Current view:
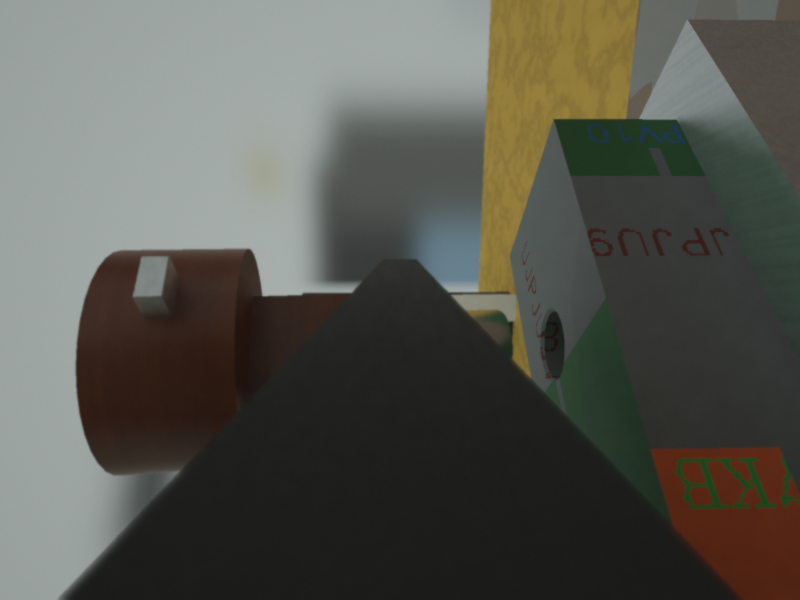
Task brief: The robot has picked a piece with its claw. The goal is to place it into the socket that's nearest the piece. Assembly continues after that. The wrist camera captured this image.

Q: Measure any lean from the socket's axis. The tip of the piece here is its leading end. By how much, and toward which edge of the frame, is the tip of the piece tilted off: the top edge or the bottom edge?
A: 2° toward the top edge
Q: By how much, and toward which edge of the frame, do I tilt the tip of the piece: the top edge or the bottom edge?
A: 2° toward the bottom edge
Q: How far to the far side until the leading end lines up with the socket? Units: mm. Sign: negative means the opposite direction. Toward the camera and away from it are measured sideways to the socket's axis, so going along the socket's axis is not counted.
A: 8.9
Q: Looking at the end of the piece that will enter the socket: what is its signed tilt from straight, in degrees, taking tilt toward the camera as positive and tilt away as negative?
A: -7°
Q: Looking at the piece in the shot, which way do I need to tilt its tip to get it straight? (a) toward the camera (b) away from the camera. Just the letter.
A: a
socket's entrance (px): (551, 345)
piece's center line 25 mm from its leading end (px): (336, 351)
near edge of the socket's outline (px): (563, 344)
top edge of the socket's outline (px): (550, 311)
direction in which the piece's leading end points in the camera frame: [0.99, -0.03, 0.15]
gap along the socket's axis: 10.9 mm
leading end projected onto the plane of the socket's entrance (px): (570, 344)
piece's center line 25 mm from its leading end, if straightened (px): (337, 345)
